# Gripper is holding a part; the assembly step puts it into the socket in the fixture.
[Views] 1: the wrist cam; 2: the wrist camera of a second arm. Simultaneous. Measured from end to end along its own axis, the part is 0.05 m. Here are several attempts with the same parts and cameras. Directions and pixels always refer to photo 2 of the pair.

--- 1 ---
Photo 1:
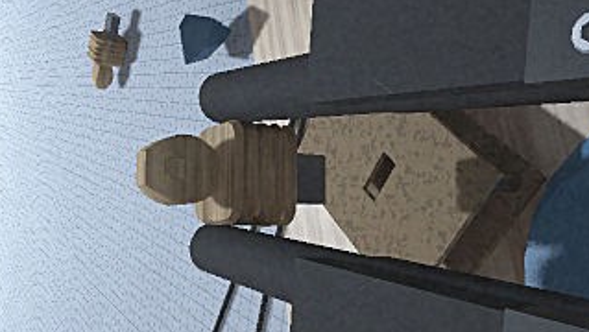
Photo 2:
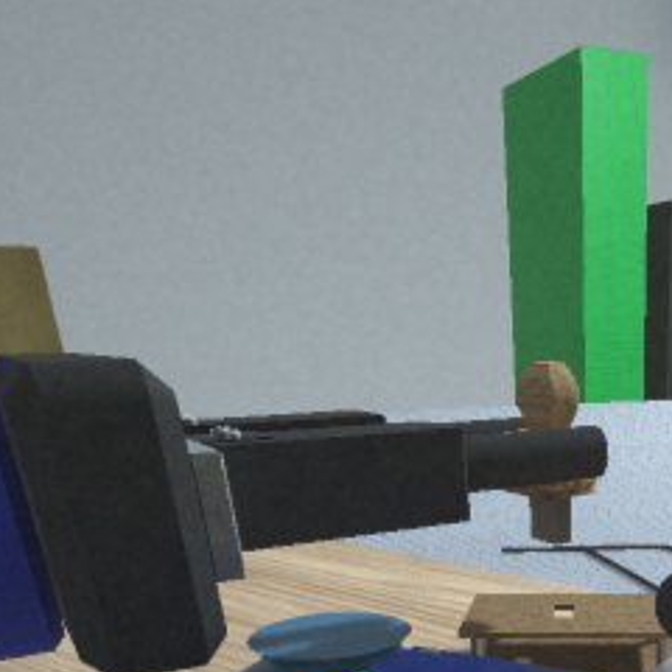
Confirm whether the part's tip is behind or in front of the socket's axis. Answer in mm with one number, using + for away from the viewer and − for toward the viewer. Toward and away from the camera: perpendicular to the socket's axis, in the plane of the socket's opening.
1
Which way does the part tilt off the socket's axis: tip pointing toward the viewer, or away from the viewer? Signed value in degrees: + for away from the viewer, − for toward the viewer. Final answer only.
0
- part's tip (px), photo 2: (550, 540)

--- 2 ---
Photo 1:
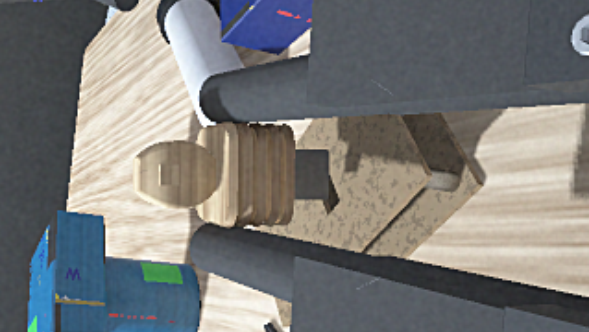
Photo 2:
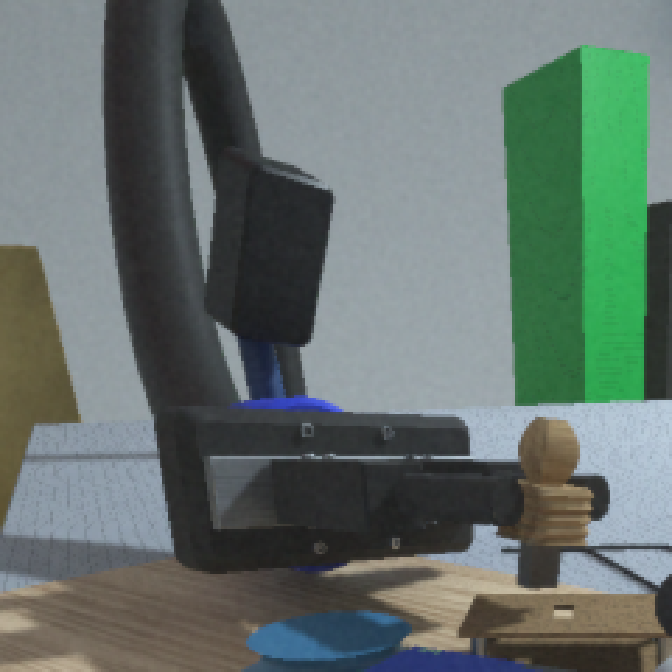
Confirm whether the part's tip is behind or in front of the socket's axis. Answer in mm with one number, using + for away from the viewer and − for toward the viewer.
3
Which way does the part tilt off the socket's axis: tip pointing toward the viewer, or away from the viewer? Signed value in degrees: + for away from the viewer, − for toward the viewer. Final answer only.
-4
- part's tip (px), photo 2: (537, 586)

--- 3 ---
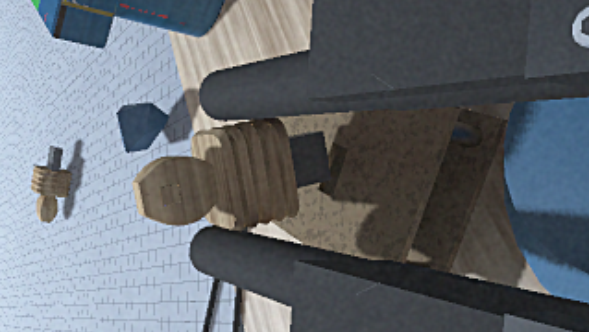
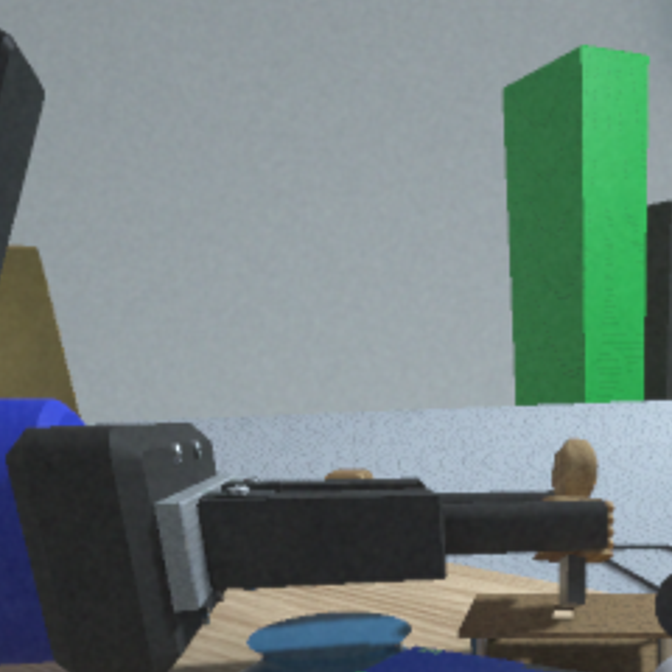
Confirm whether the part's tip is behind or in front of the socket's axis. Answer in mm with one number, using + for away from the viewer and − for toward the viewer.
-3
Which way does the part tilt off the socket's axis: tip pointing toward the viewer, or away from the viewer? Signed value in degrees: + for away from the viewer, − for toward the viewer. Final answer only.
-21
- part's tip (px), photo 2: (571, 605)

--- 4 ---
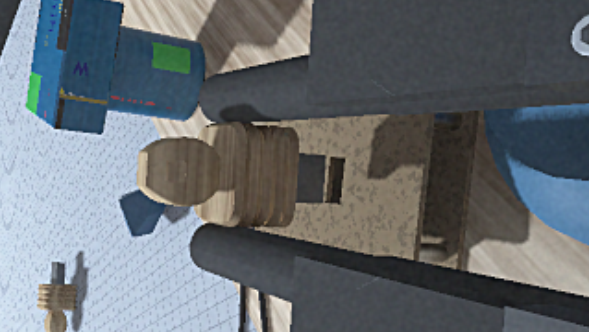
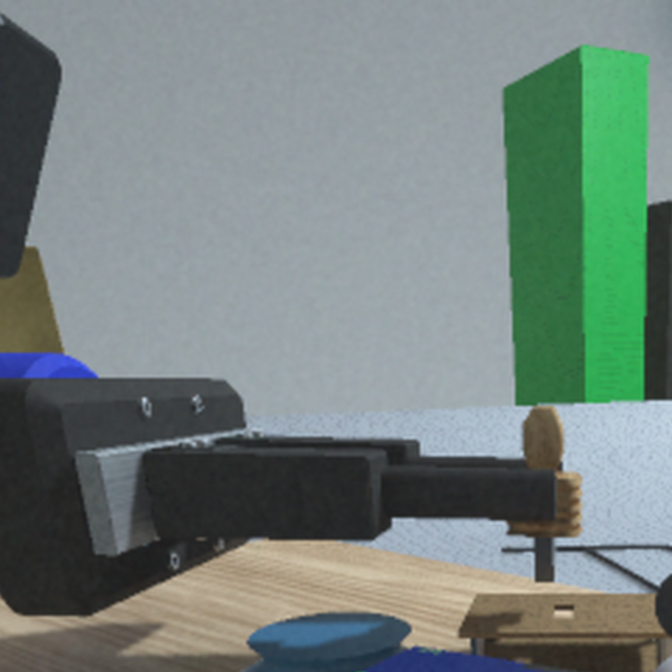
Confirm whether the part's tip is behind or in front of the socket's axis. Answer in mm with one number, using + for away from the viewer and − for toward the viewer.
1
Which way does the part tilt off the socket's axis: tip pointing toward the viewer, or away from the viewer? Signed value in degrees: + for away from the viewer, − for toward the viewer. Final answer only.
-3
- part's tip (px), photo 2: (545, 578)

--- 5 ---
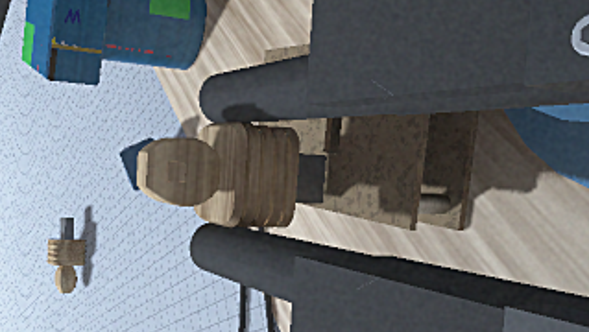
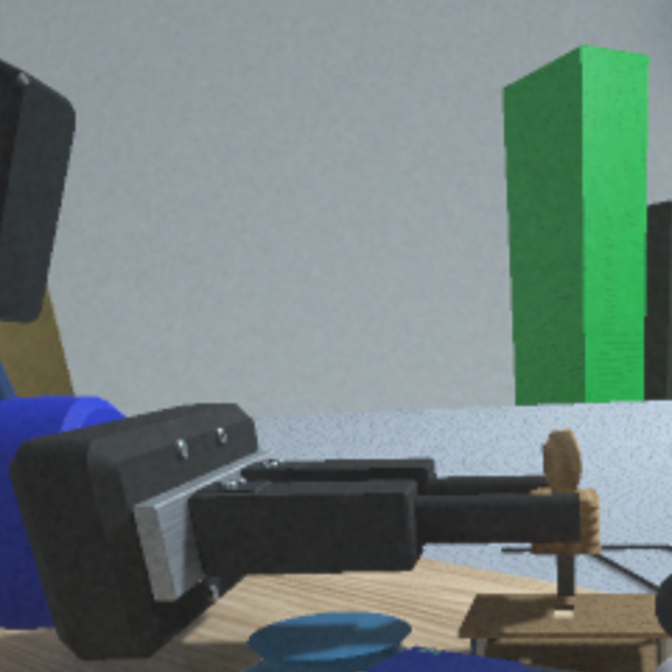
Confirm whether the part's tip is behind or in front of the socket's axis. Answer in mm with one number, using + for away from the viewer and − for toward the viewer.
14
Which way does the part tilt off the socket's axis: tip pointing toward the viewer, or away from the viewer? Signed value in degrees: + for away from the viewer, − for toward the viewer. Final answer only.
0
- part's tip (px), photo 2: (566, 591)

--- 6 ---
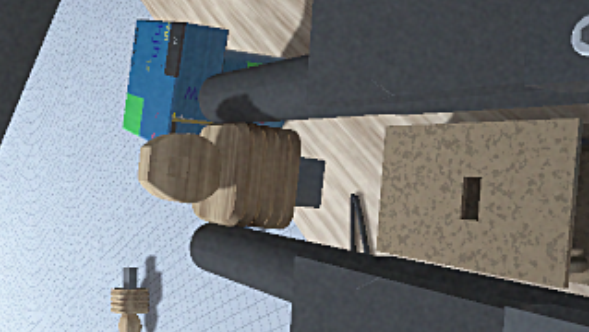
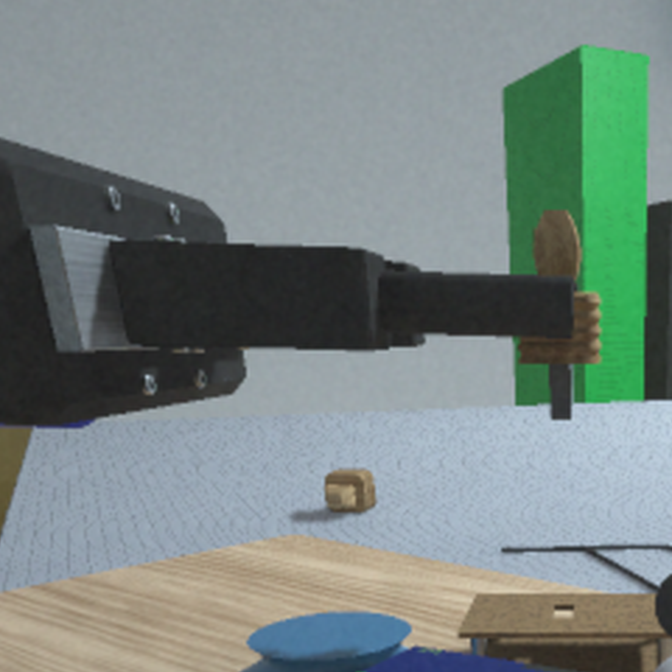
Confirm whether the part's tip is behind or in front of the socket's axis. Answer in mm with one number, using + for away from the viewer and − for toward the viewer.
-2
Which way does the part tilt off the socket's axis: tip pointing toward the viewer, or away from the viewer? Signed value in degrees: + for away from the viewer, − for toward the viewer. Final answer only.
3
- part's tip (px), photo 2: (562, 416)
